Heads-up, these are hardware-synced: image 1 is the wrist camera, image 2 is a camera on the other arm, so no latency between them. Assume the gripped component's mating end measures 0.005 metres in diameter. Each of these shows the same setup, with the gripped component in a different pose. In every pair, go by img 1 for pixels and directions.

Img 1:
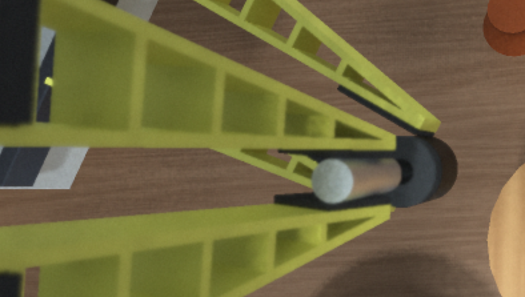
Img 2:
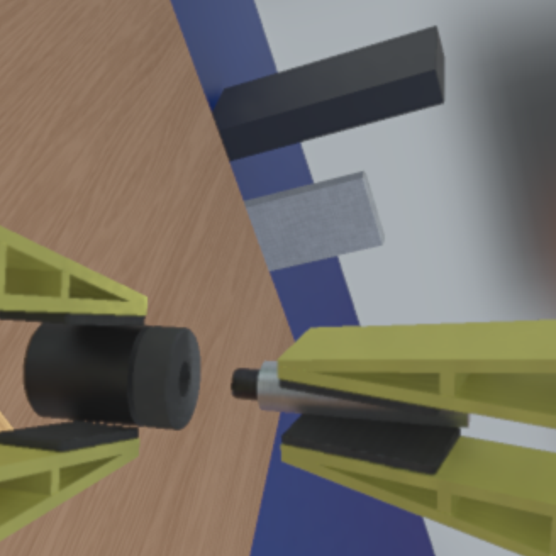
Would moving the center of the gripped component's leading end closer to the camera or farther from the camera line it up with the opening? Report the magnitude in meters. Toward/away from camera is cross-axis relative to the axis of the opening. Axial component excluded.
0.000 m
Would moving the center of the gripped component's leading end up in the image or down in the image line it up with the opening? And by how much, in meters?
0.000 m
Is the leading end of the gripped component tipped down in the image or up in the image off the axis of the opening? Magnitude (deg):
0 degrees
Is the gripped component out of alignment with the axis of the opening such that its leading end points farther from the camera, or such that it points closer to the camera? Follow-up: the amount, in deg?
0 degrees
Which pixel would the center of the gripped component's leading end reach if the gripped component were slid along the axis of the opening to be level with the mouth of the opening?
[400, 171]
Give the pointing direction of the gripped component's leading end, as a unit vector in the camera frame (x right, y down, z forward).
[0.25, -0.01, 0.97]

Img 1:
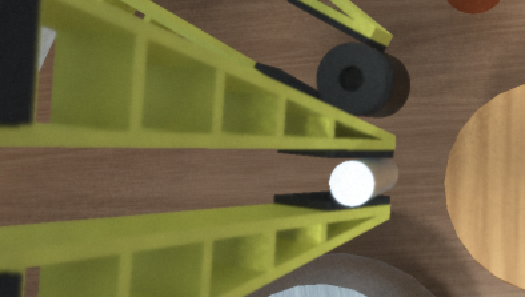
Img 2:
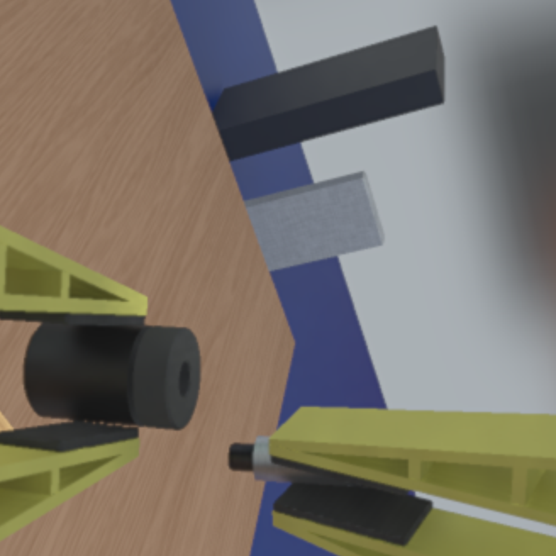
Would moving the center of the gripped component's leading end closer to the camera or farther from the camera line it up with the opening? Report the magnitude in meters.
0.010 m farther
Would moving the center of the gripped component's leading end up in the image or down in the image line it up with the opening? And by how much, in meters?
0.020 m up
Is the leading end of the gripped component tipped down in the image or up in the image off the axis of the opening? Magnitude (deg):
0 degrees
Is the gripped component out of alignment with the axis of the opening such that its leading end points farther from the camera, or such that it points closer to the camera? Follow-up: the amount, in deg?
5 degrees farther
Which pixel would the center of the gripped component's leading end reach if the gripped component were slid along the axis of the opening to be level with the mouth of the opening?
[387, 171]
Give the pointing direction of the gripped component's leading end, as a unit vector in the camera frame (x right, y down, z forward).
[0.12, -0.02, 0.99]

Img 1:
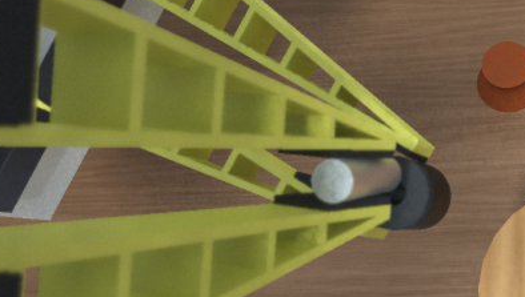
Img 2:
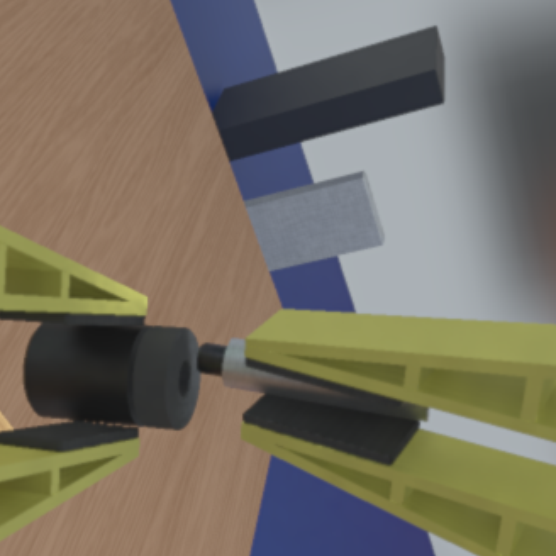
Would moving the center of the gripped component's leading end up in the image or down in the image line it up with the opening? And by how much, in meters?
0.004 m down
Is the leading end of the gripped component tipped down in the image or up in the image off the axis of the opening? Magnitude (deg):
6 degrees up
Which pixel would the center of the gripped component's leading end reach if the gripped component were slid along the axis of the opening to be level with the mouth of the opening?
[393, 174]
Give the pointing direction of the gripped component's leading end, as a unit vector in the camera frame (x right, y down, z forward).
[0.25, -0.01, 0.97]

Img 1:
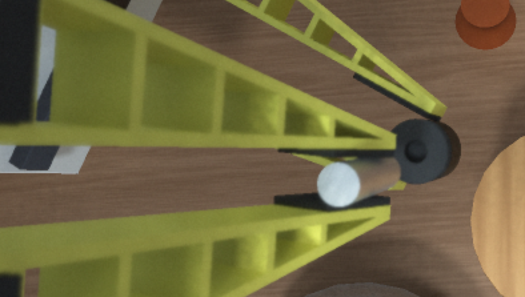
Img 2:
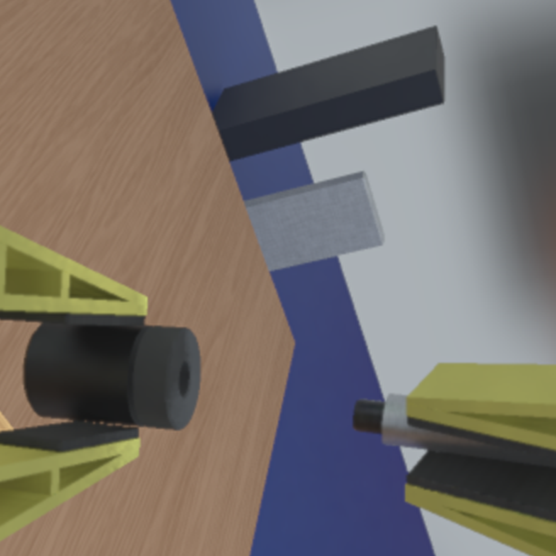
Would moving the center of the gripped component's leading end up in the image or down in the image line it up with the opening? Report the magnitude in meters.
0.003 m up
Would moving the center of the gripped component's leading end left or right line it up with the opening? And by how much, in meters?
0.001 m right
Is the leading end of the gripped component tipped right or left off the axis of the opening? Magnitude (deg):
1 degree right
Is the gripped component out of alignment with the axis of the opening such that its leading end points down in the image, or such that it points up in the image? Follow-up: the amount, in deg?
2 degrees up
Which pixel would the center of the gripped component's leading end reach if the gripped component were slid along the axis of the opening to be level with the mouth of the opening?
[412, 165]
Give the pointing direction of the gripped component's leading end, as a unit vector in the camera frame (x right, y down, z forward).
[0.21, -0.04, 0.98]
